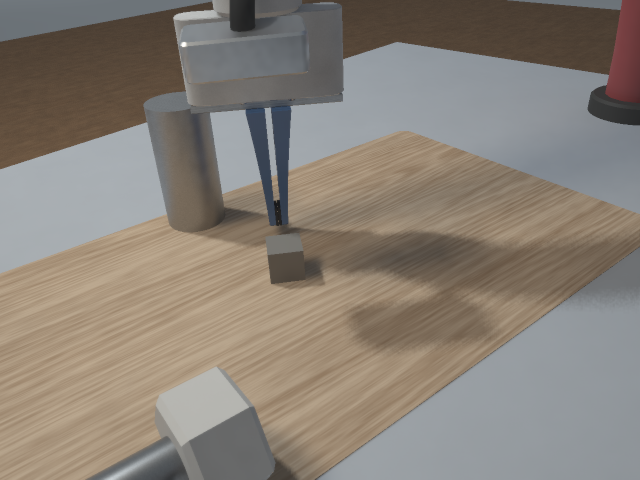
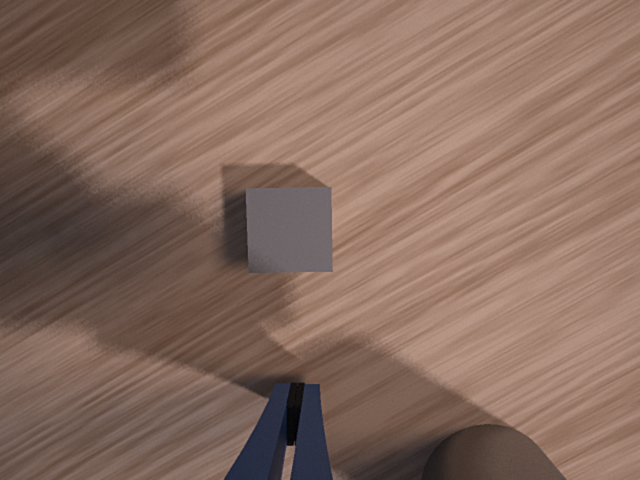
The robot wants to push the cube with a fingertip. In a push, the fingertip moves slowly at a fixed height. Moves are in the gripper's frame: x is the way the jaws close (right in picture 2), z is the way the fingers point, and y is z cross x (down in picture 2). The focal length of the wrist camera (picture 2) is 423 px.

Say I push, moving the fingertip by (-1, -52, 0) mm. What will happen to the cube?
It slides along with almost no turn.

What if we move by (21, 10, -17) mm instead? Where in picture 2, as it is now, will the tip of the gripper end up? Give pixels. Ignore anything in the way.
(361, 460)

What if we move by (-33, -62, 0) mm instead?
(198, 219)
